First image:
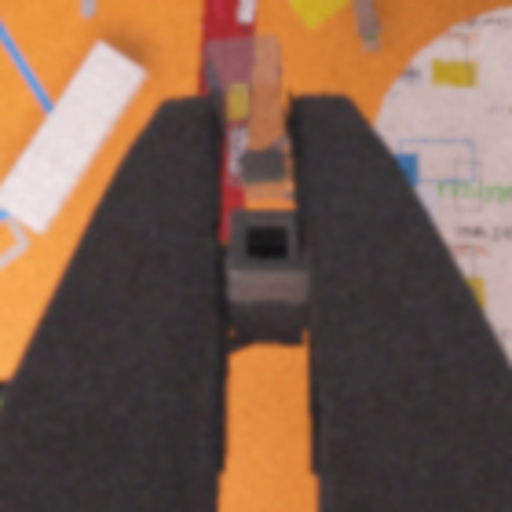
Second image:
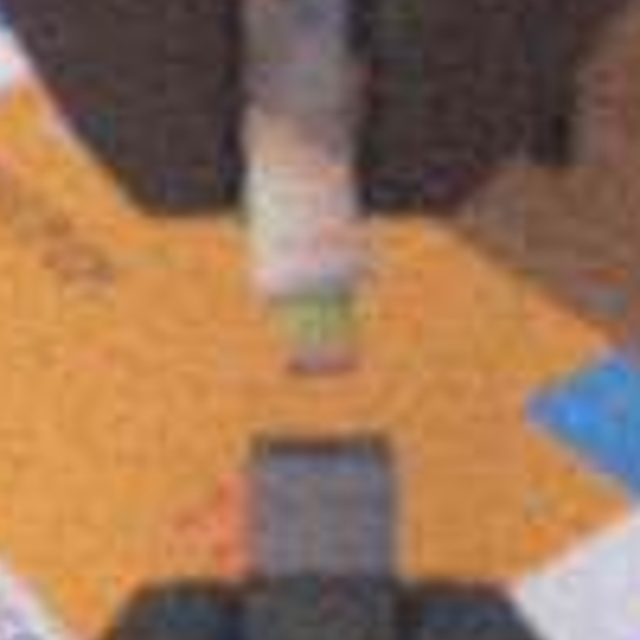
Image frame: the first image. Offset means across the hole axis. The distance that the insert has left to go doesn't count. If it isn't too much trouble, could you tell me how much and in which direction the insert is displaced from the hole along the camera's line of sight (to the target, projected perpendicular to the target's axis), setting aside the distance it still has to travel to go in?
5.6 mm away from the camera
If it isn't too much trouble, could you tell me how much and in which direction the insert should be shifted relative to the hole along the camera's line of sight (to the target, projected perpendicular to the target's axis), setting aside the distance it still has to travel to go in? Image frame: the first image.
5.6 mm toward the camera
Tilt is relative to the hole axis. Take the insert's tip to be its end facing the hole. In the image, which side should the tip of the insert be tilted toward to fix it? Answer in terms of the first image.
Left
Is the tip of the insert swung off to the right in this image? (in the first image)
Yes.
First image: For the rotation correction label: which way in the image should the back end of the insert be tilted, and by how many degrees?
Right, 5°
